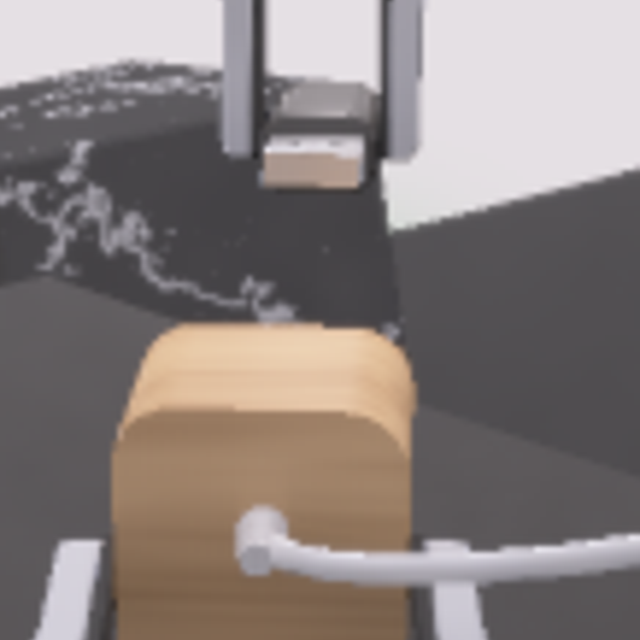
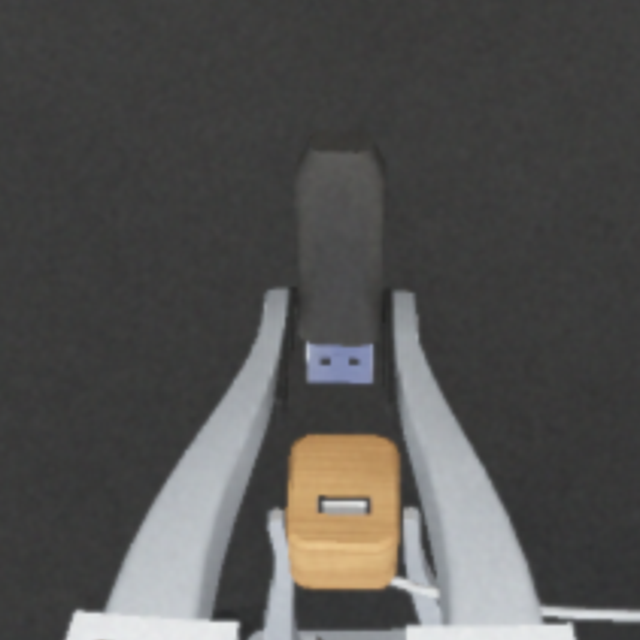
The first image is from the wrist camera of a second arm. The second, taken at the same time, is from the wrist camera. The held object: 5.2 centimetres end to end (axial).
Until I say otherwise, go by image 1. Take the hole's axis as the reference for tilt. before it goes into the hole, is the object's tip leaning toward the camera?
yes
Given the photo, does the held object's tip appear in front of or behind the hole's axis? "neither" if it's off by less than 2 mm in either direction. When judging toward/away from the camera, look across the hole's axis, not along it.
In front
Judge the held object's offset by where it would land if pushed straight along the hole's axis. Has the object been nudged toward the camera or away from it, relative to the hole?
Toward it
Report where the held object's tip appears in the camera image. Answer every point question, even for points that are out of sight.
[312, 169]
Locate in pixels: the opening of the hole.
[280, 432]
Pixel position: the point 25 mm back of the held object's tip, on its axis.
[322, 139]
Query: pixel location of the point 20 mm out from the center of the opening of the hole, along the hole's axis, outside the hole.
[294, 356]
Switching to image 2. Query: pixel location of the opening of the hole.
[344, 505]
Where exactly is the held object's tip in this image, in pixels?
[340, 374]
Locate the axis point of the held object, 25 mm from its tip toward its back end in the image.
[340, 273]
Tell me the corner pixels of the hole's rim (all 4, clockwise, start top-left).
[317, 495], [371, 496], [371, 514], [316, 513]
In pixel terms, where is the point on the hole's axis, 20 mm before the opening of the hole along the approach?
[344, 459]
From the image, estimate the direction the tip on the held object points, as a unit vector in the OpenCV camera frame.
[-0.02, 0.86, 0.52]
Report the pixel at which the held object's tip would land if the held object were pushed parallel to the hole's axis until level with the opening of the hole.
[340, 534]
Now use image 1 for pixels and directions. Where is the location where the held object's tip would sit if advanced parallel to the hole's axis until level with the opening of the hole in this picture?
[273, 356]
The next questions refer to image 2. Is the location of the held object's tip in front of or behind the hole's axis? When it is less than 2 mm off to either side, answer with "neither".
In front
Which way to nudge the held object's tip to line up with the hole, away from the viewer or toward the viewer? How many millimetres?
7.8 mm away
